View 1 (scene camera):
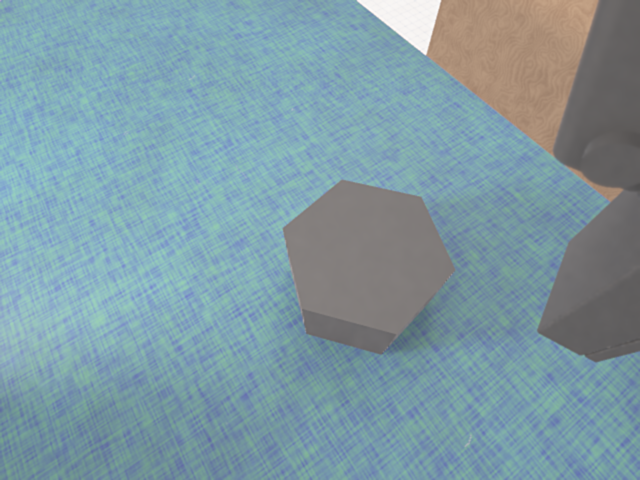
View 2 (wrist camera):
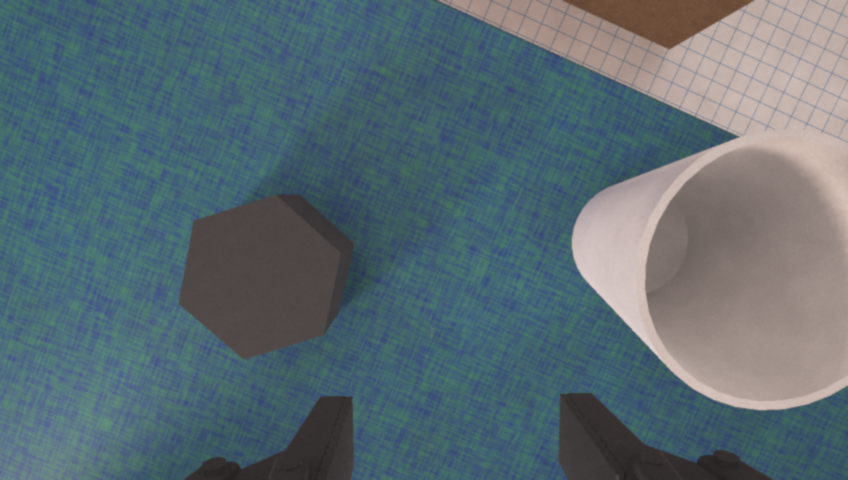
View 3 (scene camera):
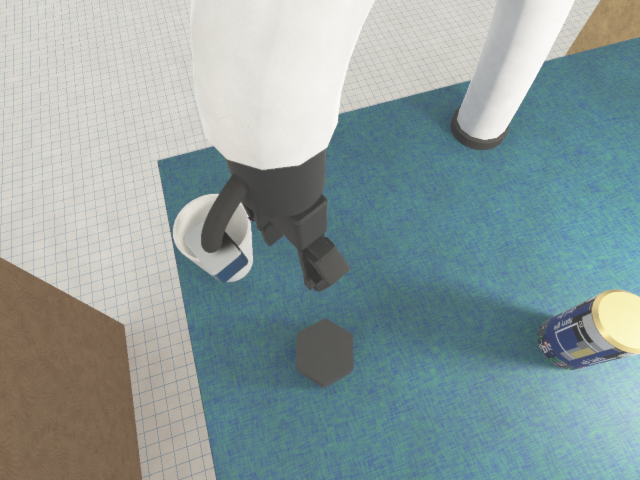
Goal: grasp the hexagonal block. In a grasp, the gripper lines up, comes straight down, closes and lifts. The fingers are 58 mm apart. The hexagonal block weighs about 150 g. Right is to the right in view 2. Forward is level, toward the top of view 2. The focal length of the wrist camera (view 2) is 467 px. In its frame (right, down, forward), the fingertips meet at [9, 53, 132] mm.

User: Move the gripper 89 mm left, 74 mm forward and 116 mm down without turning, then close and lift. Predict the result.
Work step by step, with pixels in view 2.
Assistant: Open fingertips: [208, 180] and [322, 179]
Their height above the table: 9 mm
Way in: clear.
The fingers overlap it by 33 mm from their tips.
They only catch its edge, so the first finger pushes it aside.
Answer: A finger catches its edge, and pushes it aside.

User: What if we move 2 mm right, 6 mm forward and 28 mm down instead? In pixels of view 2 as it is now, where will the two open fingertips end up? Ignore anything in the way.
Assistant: [369, 372] and [539, 369]

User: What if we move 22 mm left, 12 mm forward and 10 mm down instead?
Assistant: [285, 375] and [478, 373]
